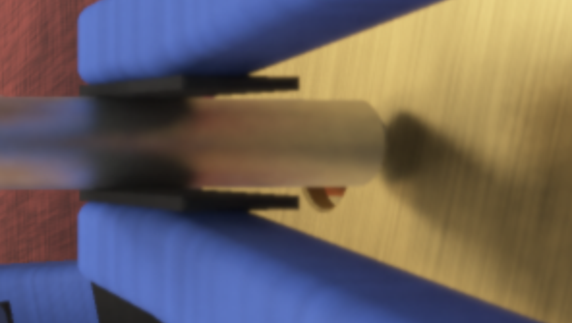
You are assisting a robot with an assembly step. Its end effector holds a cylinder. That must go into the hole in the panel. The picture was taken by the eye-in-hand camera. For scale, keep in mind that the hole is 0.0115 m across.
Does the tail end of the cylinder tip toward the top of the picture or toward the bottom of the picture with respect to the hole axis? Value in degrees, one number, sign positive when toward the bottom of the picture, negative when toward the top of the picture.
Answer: 1.6

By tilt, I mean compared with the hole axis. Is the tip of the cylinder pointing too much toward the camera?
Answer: No

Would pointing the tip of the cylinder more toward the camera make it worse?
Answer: No

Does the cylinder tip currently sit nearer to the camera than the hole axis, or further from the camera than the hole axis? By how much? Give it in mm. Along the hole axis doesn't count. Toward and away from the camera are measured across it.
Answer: nearer, 13.0 mm

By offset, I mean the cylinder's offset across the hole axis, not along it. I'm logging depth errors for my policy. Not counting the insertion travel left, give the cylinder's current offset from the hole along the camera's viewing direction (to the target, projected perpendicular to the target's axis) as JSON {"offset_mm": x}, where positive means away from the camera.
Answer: {"offset_mm": -13.0}
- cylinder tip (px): (369, 143)
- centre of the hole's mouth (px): (323, 159)
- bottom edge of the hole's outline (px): (321, 209)
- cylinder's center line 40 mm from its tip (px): (11, 143)
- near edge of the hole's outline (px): (349, 160)
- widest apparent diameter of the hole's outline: 100 px
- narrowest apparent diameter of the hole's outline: 50 px
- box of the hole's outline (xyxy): [299, 109, 349, 209]
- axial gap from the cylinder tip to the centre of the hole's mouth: 1.9 mm
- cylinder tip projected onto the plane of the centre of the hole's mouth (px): (385, 143)
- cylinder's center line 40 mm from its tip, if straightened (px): (3, 131)
